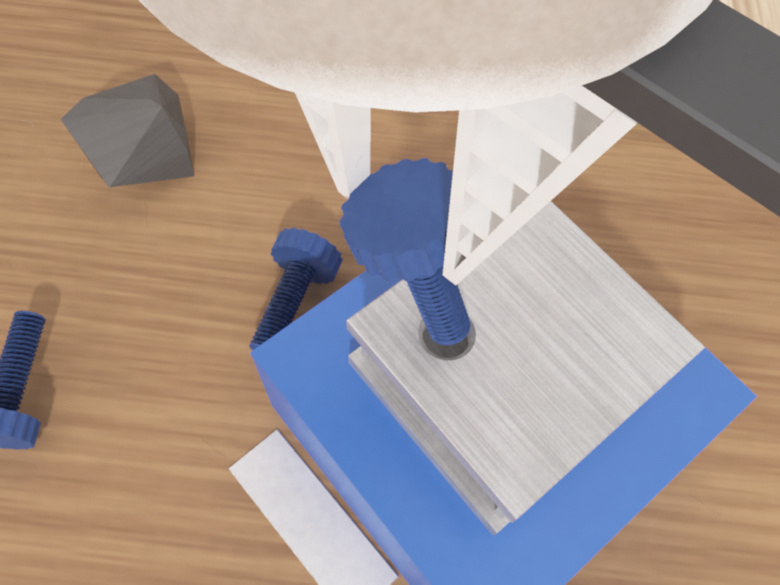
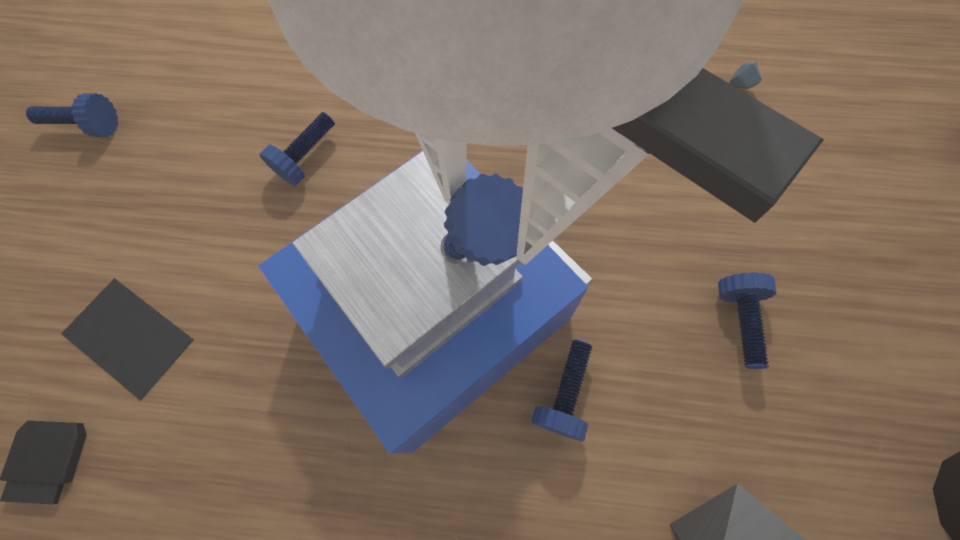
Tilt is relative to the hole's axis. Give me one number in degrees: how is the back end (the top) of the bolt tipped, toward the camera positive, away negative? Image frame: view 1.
-6°

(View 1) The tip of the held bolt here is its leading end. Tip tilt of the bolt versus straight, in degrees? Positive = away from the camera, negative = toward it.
-6°

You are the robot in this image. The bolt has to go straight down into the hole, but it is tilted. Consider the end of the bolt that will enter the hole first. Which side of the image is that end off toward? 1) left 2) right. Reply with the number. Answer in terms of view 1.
2

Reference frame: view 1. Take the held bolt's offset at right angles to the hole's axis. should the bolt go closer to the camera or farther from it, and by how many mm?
closer to the camera, 0.8 mm
